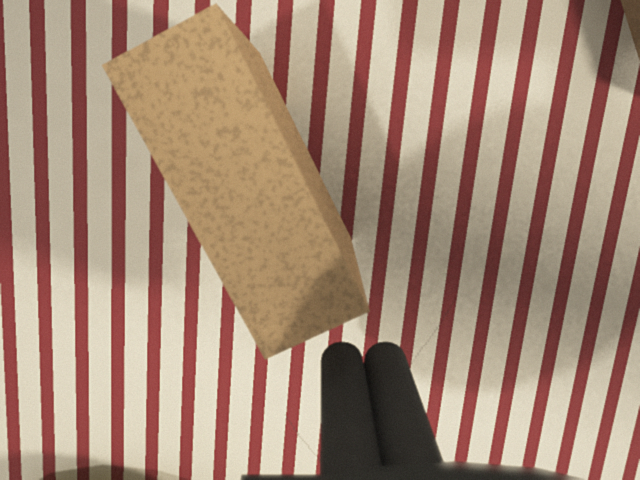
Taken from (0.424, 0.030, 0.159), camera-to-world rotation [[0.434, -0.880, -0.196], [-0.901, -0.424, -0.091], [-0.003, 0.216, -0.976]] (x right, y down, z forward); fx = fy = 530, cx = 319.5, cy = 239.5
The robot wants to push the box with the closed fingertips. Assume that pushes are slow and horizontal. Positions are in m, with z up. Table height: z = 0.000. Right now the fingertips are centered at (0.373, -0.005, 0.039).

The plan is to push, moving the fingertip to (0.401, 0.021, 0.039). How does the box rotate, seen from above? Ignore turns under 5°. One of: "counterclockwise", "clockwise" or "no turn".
counterclockwise

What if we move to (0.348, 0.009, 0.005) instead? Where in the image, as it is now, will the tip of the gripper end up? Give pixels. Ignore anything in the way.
(279, 376)
